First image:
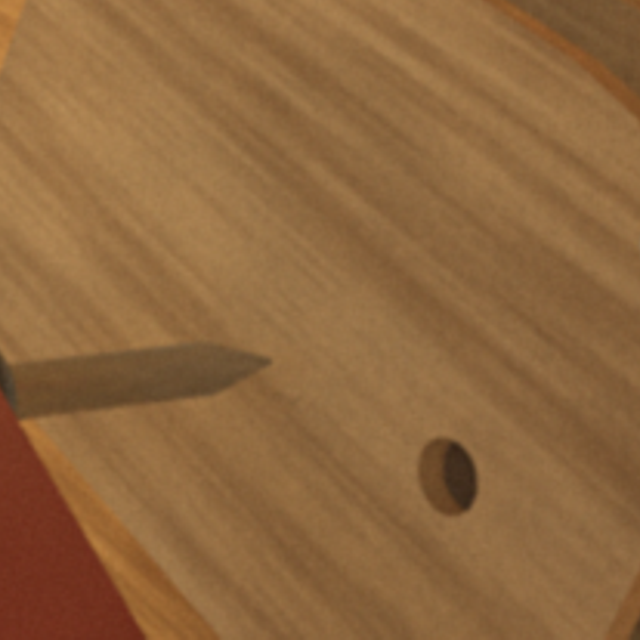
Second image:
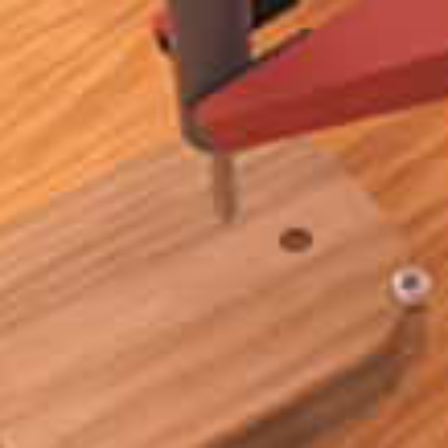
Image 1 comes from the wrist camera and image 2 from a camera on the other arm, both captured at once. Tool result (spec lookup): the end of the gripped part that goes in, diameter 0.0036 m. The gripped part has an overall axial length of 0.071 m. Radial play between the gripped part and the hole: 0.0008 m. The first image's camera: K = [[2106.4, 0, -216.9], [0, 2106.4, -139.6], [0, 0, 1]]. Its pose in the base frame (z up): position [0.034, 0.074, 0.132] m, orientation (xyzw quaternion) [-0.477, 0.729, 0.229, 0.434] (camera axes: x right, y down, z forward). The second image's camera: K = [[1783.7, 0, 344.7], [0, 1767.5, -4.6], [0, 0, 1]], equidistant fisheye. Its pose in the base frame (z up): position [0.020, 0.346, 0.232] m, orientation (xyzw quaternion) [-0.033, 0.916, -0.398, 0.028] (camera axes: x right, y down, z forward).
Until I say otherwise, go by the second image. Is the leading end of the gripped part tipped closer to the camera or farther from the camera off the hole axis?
farther
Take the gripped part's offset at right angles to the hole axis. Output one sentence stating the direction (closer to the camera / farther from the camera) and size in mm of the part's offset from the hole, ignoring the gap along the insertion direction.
The part is 3.0 mm closer to the camera.
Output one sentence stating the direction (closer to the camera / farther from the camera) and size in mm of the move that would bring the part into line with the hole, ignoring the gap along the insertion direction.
Move it 3.0 mm farther from the camera.
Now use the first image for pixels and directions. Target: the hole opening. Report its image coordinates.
[447, 476]
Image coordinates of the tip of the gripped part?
[269, 361]
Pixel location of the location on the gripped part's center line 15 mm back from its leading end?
[90, 382]
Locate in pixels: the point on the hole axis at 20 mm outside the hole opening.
[223, 500]
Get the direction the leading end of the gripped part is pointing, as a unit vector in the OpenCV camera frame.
[0.88, 0.02, 0.48]
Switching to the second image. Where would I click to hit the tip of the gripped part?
[227, 226]
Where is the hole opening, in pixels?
[295, 239]
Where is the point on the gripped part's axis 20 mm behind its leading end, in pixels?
[219, 145]
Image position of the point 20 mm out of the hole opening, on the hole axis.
[289, 154]
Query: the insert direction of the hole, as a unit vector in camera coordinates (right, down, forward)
[0.02, 0.73, 0.68]
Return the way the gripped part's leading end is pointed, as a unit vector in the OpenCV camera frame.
[0.00, 0.68, 0.73]
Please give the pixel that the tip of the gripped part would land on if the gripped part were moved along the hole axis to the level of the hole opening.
[231, 261]
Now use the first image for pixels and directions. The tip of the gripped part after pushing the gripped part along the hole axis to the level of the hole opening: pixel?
[356, 356]
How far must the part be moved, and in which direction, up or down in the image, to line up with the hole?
8.4 mm down
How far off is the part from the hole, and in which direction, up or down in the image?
8.4 mm up
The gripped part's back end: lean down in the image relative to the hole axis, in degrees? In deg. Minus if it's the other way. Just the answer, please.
2.4
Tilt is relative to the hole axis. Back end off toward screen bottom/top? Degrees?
Toward screen bottom, 2.4°
